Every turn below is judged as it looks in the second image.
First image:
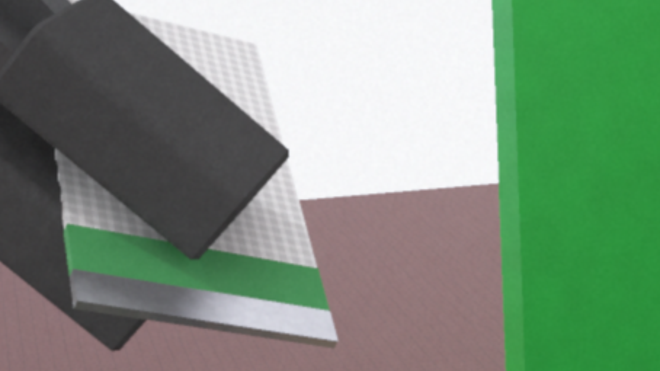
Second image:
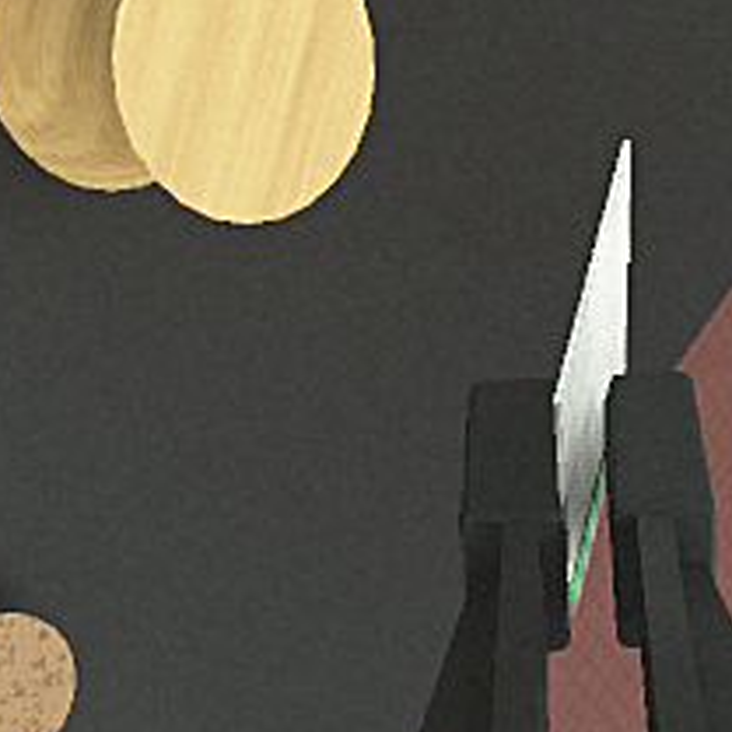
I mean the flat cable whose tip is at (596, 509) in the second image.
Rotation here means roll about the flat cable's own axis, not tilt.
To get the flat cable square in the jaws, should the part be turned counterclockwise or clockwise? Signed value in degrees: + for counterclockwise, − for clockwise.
16

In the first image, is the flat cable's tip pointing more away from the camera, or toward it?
Toward

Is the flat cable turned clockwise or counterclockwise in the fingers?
Clockwise

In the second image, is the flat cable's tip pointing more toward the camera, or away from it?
Away
